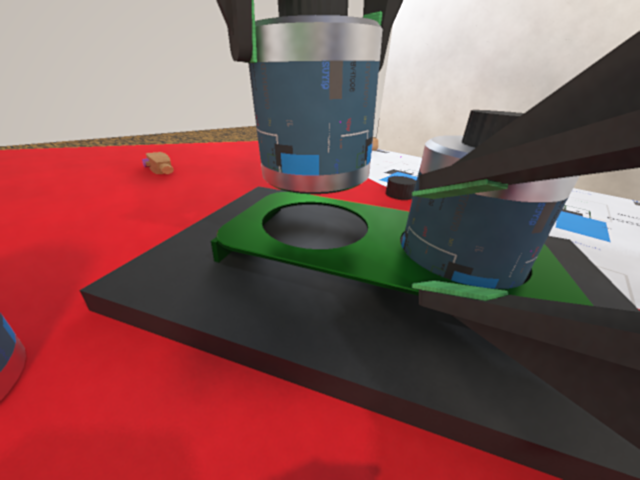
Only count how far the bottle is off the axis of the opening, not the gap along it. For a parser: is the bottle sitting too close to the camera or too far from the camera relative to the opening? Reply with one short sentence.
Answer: It is too far from the camera.
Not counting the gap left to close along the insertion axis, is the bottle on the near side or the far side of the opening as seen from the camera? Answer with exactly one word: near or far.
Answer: far
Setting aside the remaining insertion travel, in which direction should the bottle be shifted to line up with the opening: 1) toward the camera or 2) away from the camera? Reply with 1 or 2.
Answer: 1
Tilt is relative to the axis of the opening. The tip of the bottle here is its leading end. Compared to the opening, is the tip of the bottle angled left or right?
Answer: Right.
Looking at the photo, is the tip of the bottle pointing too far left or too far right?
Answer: It's pointing too far right.
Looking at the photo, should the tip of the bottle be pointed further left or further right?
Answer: It should be pointed further left.
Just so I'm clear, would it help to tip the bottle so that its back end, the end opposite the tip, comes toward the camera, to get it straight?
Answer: No
